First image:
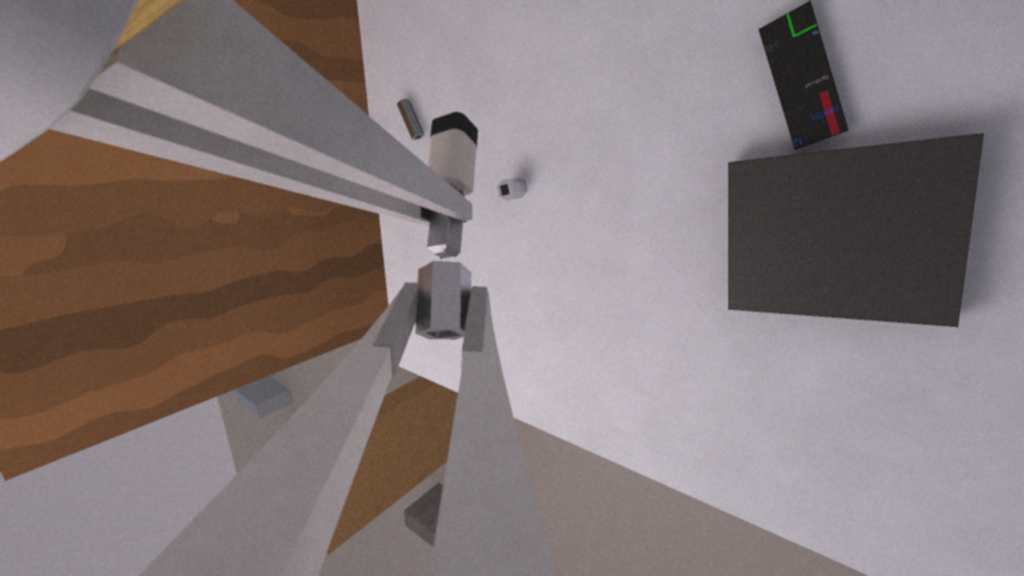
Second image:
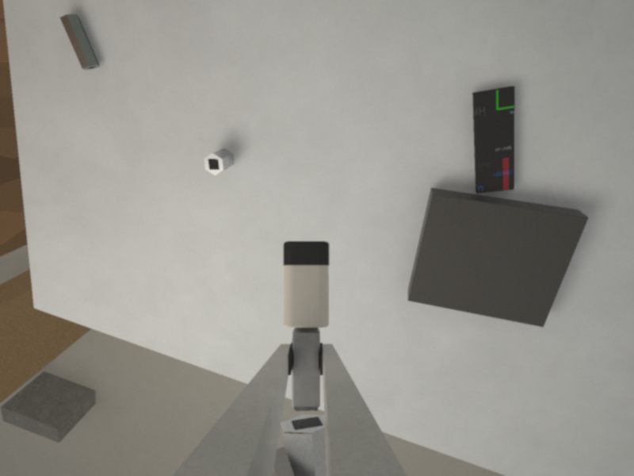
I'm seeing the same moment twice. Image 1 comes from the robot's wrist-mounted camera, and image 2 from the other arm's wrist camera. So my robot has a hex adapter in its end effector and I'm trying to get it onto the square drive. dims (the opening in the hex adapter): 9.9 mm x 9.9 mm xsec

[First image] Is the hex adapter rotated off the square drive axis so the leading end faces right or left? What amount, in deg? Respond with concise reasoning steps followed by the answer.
Leading end at [445, 270]
20 mm back along its center line: [443, 321]
If it were straight, that would be at [440, 322]
The difference has a component of 3.2 px right
At about 2.79 px/mm, that's 3.2 / 2.79 = 1.1 mm
Its rear end leans asin(1.1 / 20) = 3° that way, so its leading end points left
=> 3 degrees left

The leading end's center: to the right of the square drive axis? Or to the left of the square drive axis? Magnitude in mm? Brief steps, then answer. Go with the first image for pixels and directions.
Leading end at [445, 270], square drive at [443, 255]
Gap along the axis ≈ 5.5 mm
Pushed straight on, it lands at [446, 256]
Its miss has a component of 2.9 px right
Scale that way ≈ 2.67 px/mm
Offset = 2.9 / 2.67 = 1.1 mm
=> 1.1 mm right

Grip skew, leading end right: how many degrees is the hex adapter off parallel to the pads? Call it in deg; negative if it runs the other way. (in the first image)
-4

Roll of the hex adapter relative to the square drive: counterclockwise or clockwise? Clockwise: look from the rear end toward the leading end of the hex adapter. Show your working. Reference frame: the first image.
Across its leading end, its midline runs from [424, 273] to [466, 266]
Matched to the square drive, that would run from [426, 274] to [464, 265]
So it's rolled about 10° clockwise
=> Clockwise

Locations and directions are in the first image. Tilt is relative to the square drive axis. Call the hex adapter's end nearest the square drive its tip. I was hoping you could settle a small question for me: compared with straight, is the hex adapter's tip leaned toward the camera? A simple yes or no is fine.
No

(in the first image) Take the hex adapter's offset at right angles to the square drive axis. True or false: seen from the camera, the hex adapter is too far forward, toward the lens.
False

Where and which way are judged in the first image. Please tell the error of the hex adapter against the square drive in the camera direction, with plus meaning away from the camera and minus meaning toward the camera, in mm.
+1.0 mm
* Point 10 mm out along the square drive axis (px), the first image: [441, 280]
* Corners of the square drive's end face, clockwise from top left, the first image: [428, 253], [445, 250], [457, 257], [441, 259]
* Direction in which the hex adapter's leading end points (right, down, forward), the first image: [-0.03, -0.94, 0.33]
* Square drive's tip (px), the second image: [306, 408]
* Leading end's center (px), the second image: [306, 423]
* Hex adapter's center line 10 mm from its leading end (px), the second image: [309, 453]
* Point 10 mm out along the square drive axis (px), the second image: [306, 438]
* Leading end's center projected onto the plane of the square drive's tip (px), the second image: [306, 406]

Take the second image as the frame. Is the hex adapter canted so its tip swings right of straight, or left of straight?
Left

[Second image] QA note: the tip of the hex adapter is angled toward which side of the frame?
Left
